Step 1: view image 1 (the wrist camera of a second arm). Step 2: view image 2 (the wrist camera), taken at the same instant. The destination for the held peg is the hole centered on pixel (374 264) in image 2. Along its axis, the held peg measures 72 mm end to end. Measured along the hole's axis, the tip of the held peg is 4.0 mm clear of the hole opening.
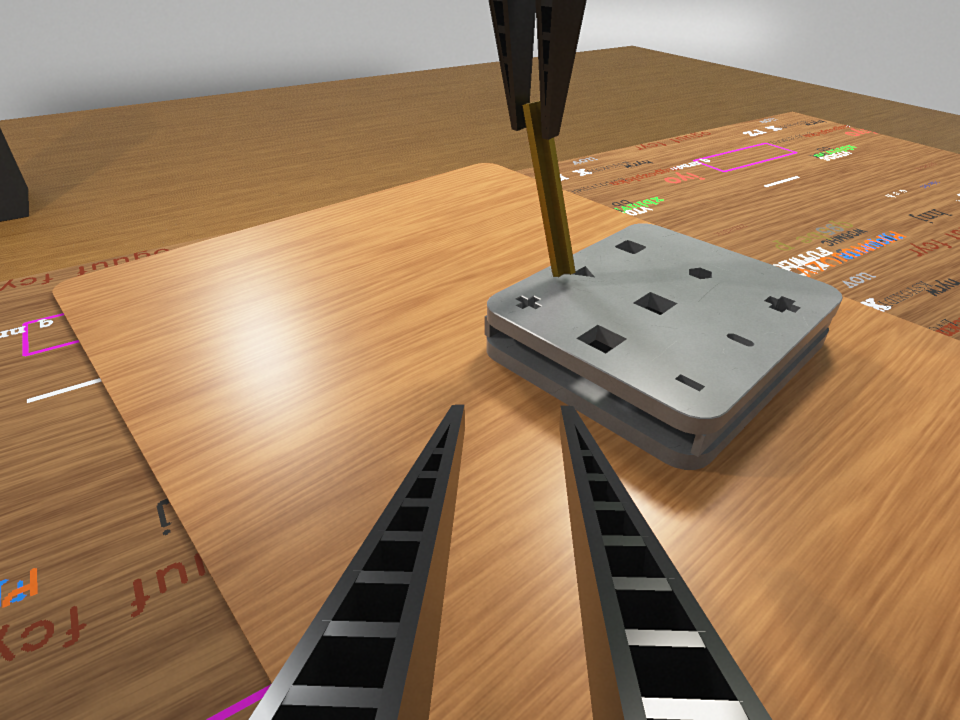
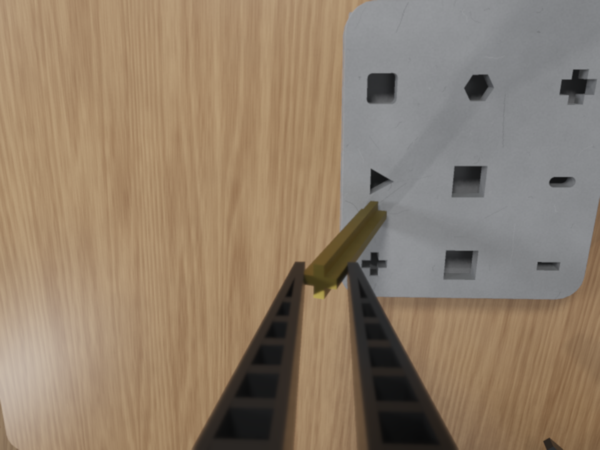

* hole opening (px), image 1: (528, 302)
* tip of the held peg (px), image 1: (563, 272)
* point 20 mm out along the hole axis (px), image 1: (531, 260)
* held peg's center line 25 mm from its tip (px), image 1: (554, 218)
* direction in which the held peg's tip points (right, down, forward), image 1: [0.22, 0.90, 0.39]
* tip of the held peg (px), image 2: (373, 213)
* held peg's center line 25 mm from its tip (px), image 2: (359, 231)
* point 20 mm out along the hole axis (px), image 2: (379, 283)
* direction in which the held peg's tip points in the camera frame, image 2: [0.36, -0.30, 0.88]
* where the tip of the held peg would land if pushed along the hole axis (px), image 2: (373, 210)
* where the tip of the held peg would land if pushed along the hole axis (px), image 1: (563, 280)
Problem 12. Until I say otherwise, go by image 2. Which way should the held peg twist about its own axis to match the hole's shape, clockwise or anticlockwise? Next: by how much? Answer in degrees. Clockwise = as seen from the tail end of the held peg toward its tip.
0°
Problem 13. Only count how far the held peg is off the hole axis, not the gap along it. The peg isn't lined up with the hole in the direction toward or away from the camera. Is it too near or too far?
Too near
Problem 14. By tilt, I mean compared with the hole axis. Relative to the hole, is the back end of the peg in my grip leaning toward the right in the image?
No
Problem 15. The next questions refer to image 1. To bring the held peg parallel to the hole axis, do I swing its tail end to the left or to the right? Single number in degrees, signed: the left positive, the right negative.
-14
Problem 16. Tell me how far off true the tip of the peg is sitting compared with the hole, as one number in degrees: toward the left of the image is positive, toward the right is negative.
-14°
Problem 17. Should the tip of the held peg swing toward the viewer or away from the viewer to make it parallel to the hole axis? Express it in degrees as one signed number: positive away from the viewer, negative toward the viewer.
11
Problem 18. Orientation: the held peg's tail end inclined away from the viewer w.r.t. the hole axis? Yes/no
yes
